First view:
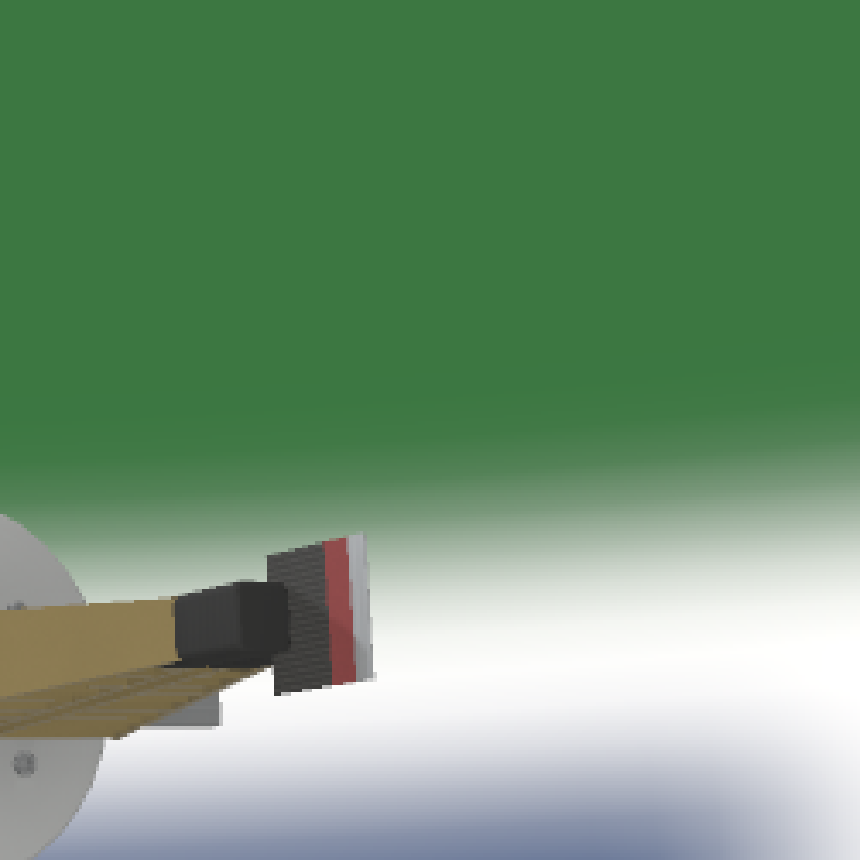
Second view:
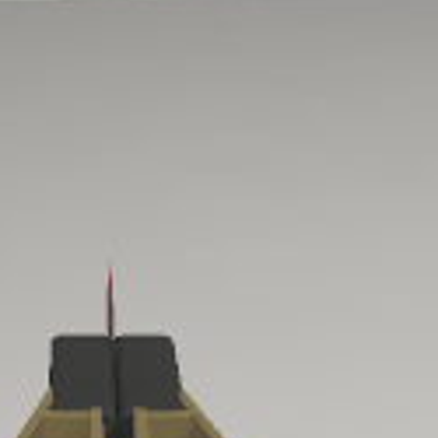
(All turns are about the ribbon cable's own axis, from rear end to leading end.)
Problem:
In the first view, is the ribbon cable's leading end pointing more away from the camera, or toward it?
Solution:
toward
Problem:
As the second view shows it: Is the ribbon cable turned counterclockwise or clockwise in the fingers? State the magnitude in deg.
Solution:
0.0°
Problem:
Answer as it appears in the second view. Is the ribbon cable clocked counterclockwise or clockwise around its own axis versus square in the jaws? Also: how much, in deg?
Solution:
0.0°
